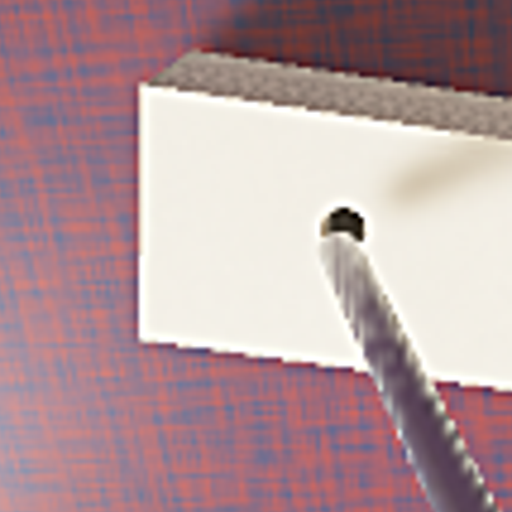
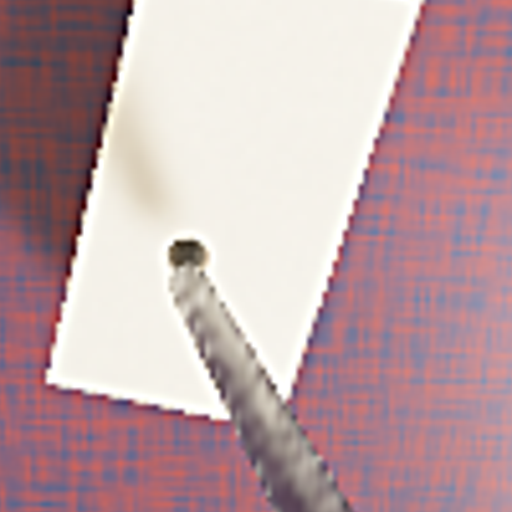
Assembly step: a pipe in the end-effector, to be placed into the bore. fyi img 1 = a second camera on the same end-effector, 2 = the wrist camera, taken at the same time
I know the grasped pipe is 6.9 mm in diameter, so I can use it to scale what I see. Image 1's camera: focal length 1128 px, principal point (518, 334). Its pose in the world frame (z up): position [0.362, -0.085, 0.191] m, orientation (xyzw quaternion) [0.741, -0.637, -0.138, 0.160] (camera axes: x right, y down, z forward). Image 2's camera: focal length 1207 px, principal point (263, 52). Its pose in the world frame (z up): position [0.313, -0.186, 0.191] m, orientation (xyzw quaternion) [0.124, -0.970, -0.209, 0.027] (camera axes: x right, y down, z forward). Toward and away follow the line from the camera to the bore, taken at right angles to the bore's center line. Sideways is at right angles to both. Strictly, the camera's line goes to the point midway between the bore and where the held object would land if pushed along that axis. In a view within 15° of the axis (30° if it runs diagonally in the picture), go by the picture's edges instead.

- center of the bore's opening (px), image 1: (344, 229)
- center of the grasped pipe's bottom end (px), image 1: (338, 251)
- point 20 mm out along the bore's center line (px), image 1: (326, 272)
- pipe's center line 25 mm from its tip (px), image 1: (379, 334)
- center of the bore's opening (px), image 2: (186, 256)
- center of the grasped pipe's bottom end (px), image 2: (188, 283)
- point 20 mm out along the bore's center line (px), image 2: (179, 326)
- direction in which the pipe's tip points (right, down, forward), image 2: [-0.20, -0.07, 0.98]
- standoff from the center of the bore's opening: 8.5 mm
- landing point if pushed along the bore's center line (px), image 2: (191, 255)
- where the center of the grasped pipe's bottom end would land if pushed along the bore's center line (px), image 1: (345, 233)
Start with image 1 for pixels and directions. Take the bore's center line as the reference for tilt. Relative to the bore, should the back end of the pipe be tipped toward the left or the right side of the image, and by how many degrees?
Toward the left side, 23 degrees
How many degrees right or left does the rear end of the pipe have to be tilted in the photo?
23° left.
